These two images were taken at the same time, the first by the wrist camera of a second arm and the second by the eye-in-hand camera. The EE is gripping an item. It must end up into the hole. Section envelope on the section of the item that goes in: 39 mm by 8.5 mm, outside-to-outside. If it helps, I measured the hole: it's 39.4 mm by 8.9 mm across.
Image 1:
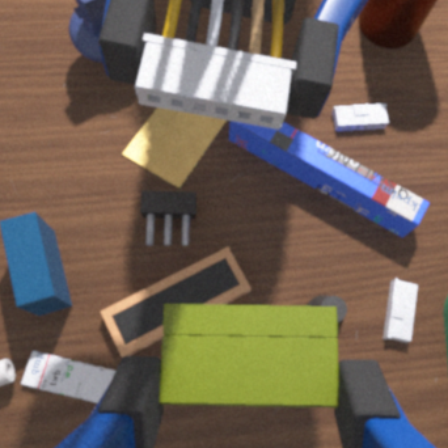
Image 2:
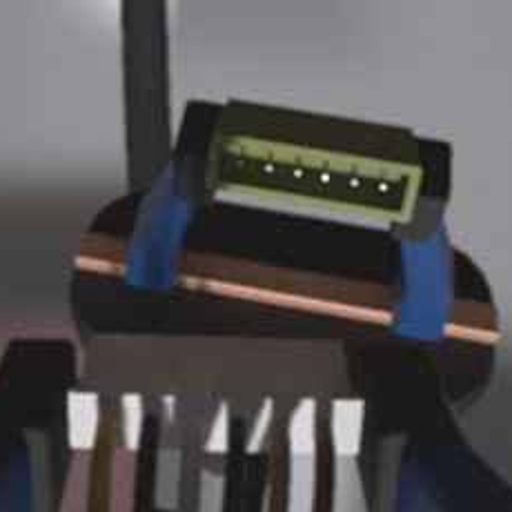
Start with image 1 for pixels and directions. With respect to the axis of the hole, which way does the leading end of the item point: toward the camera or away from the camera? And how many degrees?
toward, 3 degrees
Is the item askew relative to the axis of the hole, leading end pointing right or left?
left
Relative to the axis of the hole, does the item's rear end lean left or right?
right
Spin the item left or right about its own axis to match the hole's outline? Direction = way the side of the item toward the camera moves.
left
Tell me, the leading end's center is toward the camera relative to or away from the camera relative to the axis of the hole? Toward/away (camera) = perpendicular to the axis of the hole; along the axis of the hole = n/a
toward
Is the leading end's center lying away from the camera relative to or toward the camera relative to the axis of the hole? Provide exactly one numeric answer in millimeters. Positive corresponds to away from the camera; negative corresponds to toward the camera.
-11
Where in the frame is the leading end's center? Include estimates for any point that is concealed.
(210, 109)
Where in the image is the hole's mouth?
(250, 307)
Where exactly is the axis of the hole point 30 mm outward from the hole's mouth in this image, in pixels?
(252, 198)
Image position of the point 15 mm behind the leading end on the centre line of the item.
(219, 61)
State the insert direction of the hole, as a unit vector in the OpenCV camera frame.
[-0.02, 0.97, -0.23]
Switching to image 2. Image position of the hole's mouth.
(311, 178)
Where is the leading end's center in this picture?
(216, 359)
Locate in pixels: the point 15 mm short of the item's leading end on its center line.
(215, 420)
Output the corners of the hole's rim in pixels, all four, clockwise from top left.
(220, 142), (411, 174), (401, 213), (215, 181)
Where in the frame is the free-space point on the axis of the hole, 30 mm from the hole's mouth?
(304, 246)
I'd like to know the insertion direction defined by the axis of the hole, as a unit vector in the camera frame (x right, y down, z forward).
[0.14, -0.37, 0.92]
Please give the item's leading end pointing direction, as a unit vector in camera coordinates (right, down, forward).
[0.00, -0.34, 0.94]
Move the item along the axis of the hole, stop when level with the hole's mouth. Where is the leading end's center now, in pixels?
(250, 216)
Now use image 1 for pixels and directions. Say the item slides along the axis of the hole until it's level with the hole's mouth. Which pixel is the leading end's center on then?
(203, 302)
